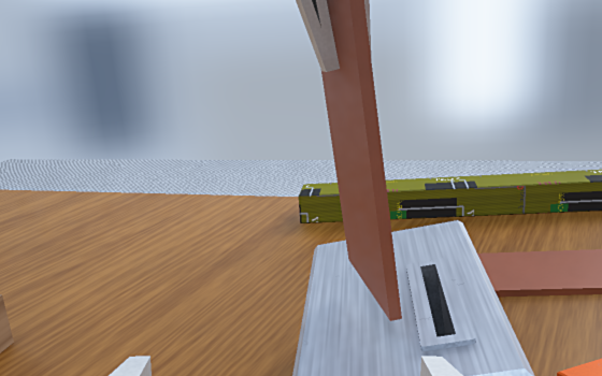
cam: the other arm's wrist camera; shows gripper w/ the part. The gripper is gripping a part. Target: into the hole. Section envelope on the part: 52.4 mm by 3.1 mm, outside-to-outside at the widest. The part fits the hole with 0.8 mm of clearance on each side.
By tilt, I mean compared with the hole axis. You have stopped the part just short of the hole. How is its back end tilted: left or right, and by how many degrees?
Right, 2°
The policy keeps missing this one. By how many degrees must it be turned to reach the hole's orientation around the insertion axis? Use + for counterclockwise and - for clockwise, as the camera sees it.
-12°
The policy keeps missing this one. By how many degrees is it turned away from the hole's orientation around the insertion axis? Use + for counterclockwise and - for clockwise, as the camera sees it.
12°
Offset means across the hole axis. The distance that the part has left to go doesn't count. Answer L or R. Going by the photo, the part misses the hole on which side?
L
